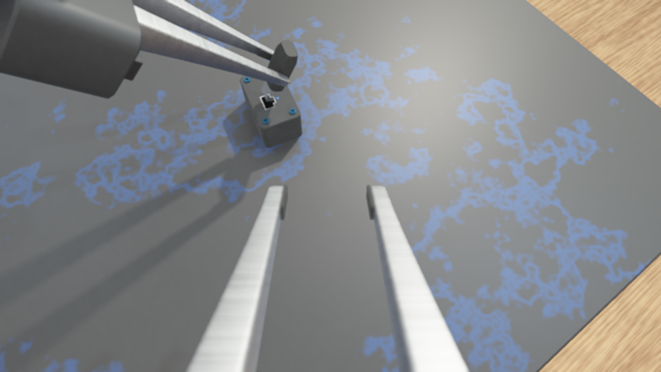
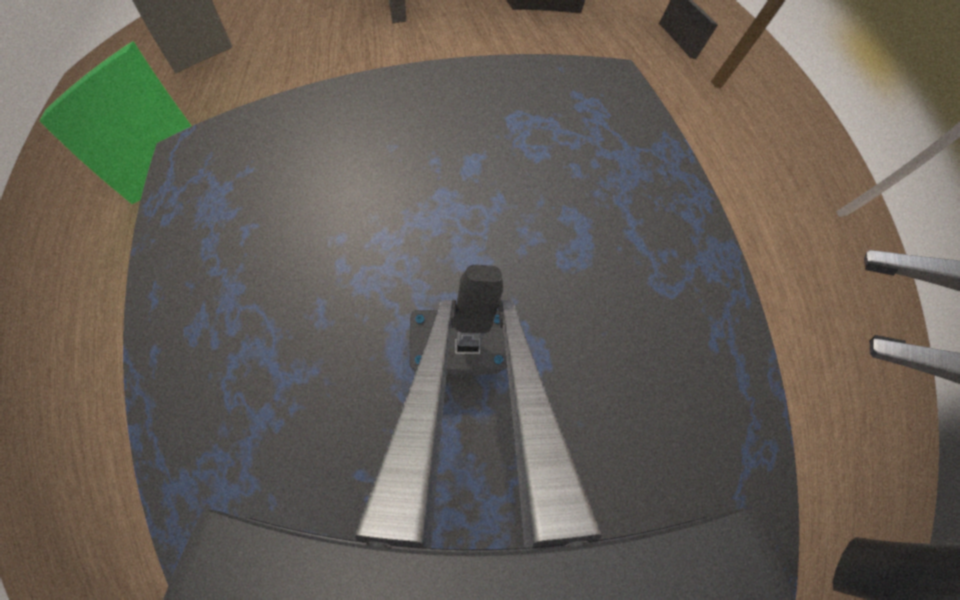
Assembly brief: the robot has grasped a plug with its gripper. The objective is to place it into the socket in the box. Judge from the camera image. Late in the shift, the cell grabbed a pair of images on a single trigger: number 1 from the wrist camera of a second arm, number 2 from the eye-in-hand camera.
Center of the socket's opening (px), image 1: (267, 101)
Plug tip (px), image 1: (267, 94)
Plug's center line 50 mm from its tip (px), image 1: (289, 48)
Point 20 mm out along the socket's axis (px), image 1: (264, 85)
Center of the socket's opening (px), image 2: (467, 346)
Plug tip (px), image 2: (468, 341)
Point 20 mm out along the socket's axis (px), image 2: (469, 339)
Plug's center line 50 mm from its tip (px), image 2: (484, 273)
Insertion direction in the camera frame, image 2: [-0.09, 0.28, 0.96]
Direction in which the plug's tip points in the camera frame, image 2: [-0.15, 0.64, 0.76]
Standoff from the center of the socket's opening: 8.4 mm
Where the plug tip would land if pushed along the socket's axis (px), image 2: (467, 343)
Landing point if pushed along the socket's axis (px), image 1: (269, 101)
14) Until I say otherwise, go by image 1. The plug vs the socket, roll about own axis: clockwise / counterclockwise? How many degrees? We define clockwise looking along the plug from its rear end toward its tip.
0°
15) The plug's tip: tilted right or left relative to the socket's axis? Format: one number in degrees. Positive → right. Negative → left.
-24
